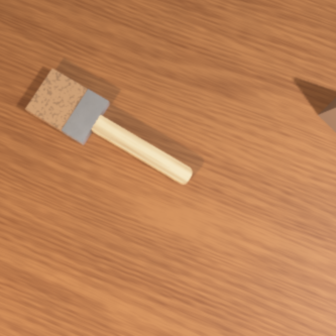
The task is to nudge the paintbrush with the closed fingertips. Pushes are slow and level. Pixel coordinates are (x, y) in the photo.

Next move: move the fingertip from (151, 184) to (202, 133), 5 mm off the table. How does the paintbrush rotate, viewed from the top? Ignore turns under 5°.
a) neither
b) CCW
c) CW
b
